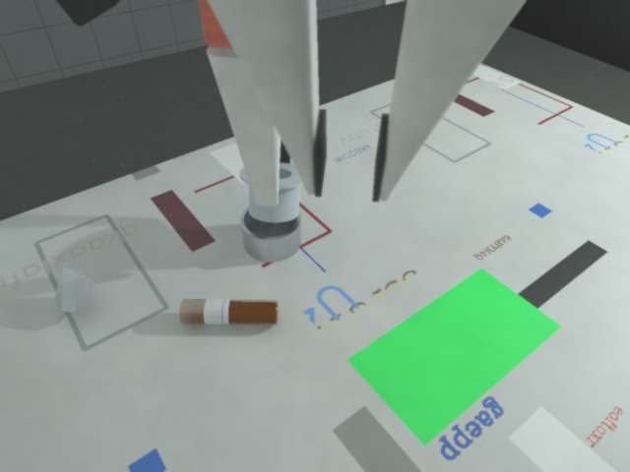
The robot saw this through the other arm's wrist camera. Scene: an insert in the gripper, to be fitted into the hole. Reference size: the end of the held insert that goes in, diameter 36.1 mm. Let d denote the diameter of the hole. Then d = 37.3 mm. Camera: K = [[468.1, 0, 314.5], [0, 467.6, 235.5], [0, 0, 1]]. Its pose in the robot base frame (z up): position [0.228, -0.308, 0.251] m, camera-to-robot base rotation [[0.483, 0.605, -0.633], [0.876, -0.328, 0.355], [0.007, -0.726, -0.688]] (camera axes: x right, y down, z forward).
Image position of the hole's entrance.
(270, 218)

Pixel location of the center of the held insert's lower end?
(274, 211)

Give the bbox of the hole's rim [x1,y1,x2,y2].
[245, 202, 296, 235]

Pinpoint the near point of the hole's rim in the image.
(271, 235)

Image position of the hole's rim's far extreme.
(269, 202)

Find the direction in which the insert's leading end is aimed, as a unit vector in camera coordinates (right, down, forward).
[-0.06, 0.89, 0.46]

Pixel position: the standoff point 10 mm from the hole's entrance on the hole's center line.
(269, 208)

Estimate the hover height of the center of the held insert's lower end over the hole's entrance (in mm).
7.3

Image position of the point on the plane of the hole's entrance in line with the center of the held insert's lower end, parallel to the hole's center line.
(274, 219)

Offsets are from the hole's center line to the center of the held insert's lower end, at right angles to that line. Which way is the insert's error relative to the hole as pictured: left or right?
Right

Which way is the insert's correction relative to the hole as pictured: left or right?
Left

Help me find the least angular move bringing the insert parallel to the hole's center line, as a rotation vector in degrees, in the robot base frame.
[11, 12, 0]

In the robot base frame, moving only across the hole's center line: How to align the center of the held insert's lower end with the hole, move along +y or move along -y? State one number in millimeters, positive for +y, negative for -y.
-2.2

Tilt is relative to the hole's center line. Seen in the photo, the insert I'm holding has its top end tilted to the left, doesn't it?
No

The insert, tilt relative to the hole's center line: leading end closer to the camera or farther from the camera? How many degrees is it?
16 deg closer

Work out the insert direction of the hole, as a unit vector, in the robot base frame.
[0.00, 0.00, -1.00]

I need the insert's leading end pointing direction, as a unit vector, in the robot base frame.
[0.21, -0.18, -0.96]
